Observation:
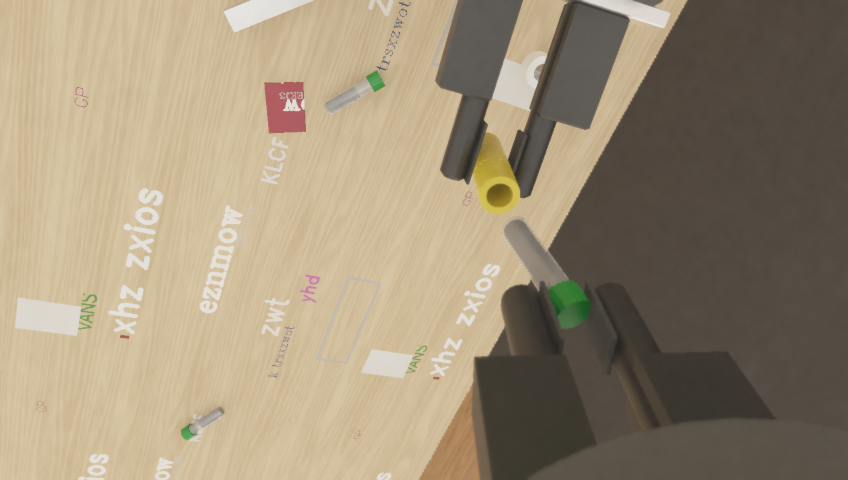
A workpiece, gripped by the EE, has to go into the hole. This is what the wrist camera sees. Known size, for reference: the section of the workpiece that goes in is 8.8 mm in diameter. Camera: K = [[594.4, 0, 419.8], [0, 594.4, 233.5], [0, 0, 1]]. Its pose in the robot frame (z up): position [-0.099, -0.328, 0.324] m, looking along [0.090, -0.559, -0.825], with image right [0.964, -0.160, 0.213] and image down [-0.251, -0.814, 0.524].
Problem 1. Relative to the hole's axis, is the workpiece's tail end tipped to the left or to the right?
Right

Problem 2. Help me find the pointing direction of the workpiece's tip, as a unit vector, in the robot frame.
[-0.08, 0.16, -0.98]

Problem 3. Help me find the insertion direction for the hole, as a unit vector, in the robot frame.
[0.18, -0.10, -0.98]

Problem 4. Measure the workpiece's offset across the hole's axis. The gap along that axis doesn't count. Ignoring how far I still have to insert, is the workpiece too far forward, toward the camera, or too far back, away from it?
It's too far forward.

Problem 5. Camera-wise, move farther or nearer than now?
Farther

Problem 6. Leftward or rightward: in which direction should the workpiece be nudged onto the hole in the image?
Leftward

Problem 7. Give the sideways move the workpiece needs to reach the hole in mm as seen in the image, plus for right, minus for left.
-1.0 mm

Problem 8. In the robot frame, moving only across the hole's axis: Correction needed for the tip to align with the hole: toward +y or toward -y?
-y

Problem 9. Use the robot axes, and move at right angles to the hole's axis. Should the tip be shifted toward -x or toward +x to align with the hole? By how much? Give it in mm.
0.5 mm -x

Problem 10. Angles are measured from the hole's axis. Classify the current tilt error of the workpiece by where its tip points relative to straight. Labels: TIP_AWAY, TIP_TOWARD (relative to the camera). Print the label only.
TIP_TOWARD
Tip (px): [512, 226]
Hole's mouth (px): [499, 195]
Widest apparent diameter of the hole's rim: 27 px
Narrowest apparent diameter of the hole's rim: 24 px
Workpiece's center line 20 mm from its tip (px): [541, 268]
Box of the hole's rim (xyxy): [486, 183, 512, 207]
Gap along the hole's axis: 30.1 mm
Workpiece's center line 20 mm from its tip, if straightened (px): [523, 258]
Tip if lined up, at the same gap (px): [512, 234]
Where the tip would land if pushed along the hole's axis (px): [499, 187]
